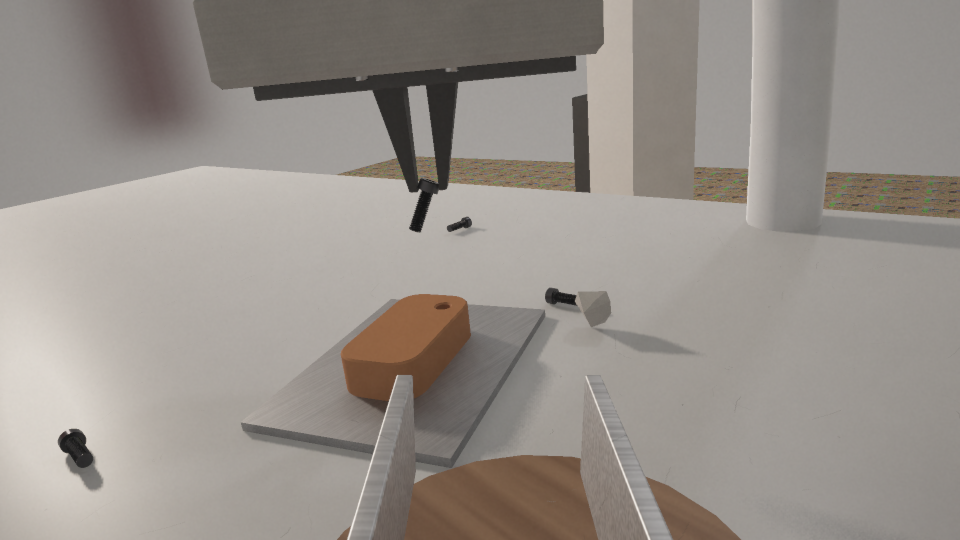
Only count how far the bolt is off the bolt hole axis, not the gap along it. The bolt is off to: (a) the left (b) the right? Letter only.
a
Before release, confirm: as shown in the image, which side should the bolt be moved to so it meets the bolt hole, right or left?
Right
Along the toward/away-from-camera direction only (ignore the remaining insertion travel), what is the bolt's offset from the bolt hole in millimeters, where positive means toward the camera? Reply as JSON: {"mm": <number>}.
{"mm": 18}
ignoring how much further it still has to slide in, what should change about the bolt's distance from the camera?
make it farther
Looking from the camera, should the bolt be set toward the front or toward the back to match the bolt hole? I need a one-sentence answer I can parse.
It should be set toward the back.
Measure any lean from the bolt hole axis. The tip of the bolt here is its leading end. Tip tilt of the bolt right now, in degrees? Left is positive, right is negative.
+25°
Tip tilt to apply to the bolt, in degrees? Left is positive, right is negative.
-25°
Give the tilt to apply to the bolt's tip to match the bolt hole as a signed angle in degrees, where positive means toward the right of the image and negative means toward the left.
+25°
